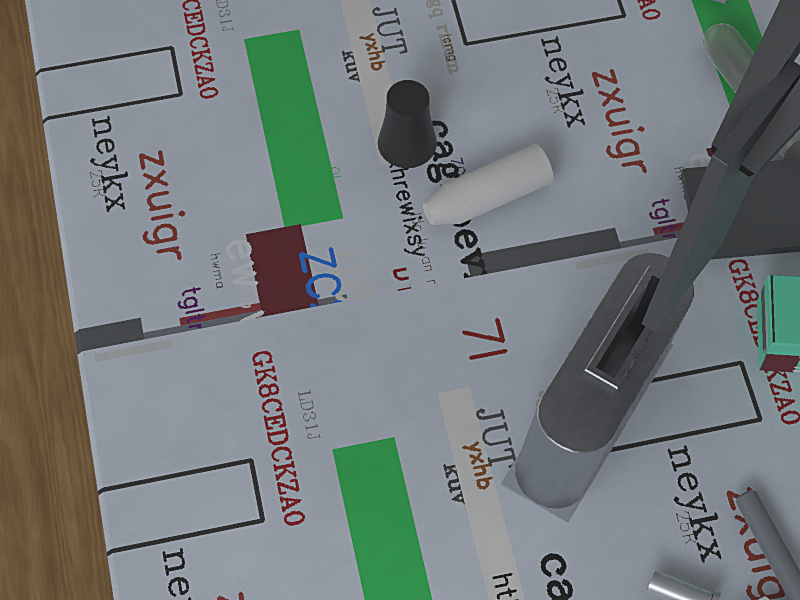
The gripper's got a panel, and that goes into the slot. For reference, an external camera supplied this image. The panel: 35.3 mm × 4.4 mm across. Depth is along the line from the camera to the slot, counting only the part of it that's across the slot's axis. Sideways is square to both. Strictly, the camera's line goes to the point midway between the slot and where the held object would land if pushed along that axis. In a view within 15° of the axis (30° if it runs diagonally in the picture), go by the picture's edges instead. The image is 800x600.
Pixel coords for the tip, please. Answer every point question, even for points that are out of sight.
(681, 284)

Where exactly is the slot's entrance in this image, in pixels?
(633, 325)

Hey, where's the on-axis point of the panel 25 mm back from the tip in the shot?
(699, 244)

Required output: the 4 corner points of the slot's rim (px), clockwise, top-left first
(652, 274), (670, 284), (614, 378), (595, 367)

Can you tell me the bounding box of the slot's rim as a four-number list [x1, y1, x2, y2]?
[595, 274, 670, 378]

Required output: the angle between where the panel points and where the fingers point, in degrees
49

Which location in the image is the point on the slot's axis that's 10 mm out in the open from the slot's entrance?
(639, 312)

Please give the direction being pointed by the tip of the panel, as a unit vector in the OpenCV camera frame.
[-0.05, 0.43, 0.90]

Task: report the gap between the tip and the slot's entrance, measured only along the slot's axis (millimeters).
39

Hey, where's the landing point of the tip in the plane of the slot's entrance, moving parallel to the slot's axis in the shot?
(654, 338)

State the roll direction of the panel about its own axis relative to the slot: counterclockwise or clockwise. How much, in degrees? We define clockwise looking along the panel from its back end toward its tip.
6° clockwise

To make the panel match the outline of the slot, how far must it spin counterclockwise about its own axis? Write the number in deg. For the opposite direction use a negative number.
6

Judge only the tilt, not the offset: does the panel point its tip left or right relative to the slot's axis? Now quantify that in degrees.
1° right

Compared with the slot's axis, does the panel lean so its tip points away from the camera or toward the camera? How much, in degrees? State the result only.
1° toward

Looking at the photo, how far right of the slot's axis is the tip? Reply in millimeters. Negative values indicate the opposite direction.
8

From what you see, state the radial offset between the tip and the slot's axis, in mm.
8
